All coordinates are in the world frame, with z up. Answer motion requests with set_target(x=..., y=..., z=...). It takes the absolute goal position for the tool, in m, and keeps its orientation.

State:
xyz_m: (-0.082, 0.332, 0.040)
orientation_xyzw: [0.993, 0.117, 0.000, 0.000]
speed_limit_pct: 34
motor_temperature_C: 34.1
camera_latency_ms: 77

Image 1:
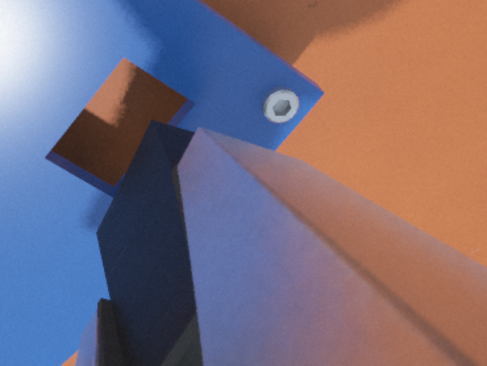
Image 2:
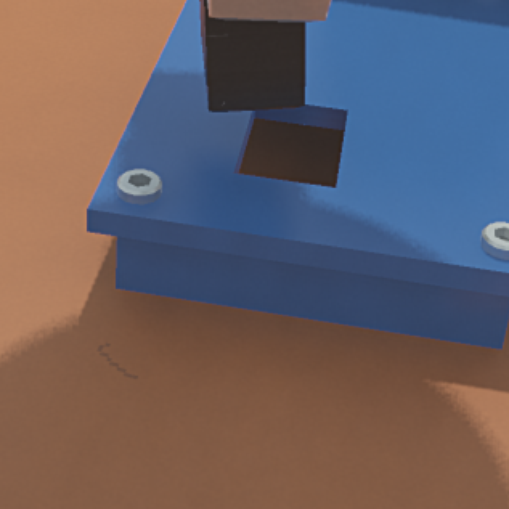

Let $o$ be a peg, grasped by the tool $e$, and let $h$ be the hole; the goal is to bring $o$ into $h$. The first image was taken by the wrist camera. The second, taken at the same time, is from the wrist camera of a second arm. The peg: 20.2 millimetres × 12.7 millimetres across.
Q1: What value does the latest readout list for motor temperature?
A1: 34.1 C
